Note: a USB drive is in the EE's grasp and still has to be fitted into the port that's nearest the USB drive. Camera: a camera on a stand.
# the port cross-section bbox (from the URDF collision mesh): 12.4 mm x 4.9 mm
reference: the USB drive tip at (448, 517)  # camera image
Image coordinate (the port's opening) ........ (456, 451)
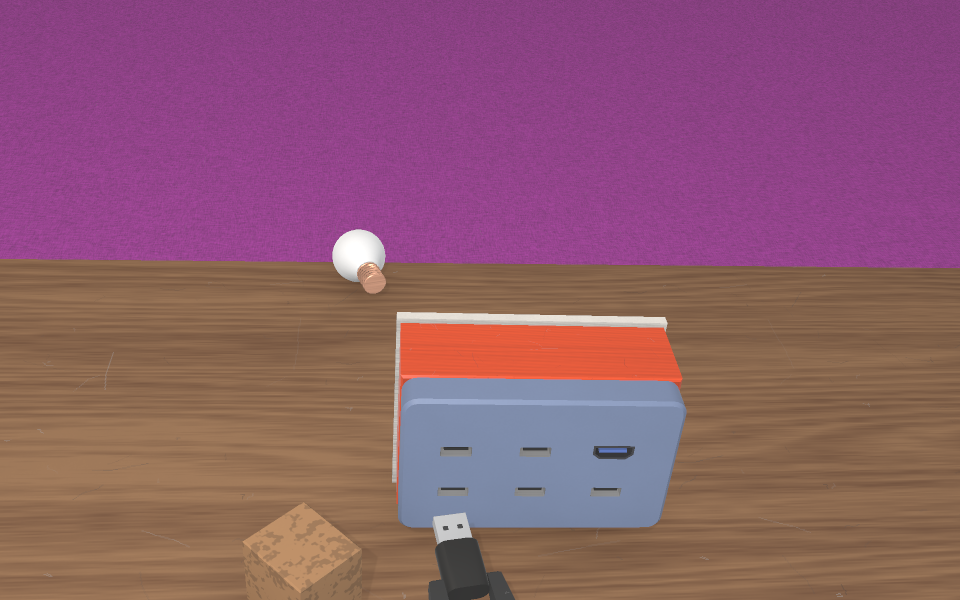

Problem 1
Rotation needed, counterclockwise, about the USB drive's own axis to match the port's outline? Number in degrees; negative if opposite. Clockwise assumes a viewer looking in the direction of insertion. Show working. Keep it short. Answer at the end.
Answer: Across its tip, its midline runs from (432, 519) to (464, 515)
Matched to the port, that would run from (432, 520) to (465, 515)
So it's rolled about 1° clockwise
Final answer: 1

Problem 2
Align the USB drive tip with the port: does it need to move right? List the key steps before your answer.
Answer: Tip at (448, 517), port at (456, 451)
Gap along the axis ≈ 34.9 mm
Pushed straight in, it lands at (445, 451)
Its miss has a component of 10.9 px left
Scale that way ≈ 2.56 px/mm
Offset = 10.9 / 2.56 = 4.3 mm
Final answer: Yes

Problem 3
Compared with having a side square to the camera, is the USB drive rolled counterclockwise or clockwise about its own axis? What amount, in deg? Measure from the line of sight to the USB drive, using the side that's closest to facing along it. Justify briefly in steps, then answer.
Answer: Across its tip, its midline runs from (432, 519) to (464, 515)
Square to the camera, that would run from (432, 522) to (464, 513)
So it's rolled about 14° clockwise
Final answer: Clockwise, 14°

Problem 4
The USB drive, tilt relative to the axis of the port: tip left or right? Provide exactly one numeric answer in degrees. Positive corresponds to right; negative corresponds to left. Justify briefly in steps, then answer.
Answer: Tip at (448, 517)
30 mm back along its center line: (467, 590)
If it were straight, that would be at (452, 584)
The difference has a component of 14.6 px right
At about 2.96 px/mm, that's 14.6 / 2.96 = 4.9 mm
Its back end leans asin(4.9 / 30) = 9° that way, so its tip points left
Final answer: -9

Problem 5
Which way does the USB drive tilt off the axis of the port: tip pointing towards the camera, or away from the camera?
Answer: Towards

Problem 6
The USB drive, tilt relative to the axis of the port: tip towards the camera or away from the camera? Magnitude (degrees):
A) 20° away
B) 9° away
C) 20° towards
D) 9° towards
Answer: D

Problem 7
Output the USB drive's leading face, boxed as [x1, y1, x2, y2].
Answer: [432, 511, 465, 523]

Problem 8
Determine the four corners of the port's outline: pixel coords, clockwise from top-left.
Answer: (440, 446), (472, 447), (471, 456), (439, 456)

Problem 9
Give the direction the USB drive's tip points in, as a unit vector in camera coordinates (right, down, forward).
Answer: [-0.23, -0.67, 0.71]

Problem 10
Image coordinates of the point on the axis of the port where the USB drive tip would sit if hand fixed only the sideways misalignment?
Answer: (460, 518)
